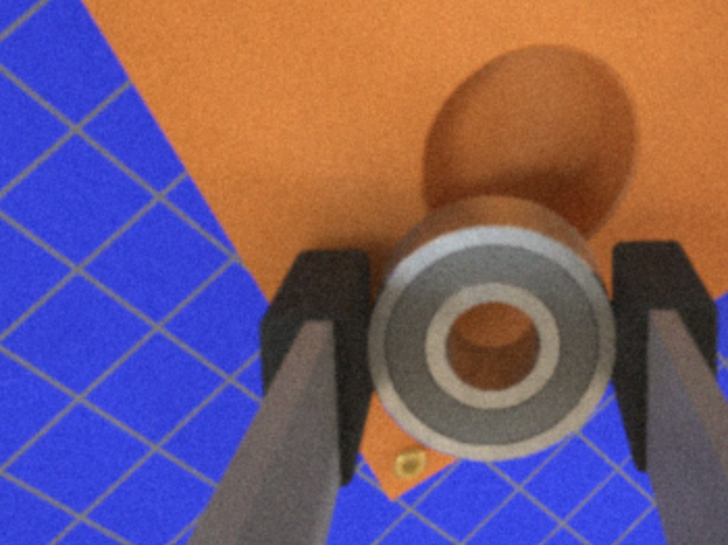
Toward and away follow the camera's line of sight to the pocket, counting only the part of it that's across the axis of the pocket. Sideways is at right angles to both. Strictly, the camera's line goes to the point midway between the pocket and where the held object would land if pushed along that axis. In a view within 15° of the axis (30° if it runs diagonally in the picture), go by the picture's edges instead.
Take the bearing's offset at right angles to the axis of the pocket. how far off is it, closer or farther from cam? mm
farther, 10.8 mm

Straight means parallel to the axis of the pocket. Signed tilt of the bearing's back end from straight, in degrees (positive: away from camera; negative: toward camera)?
-19°

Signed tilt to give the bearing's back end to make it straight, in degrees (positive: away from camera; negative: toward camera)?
+19°

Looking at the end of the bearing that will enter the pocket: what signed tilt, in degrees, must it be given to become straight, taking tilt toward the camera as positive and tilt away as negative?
19°

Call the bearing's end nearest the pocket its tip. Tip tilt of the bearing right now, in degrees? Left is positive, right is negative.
-11°

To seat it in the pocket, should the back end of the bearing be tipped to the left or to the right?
right

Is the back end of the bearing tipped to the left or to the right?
left

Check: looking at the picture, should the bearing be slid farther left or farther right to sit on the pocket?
Farther right
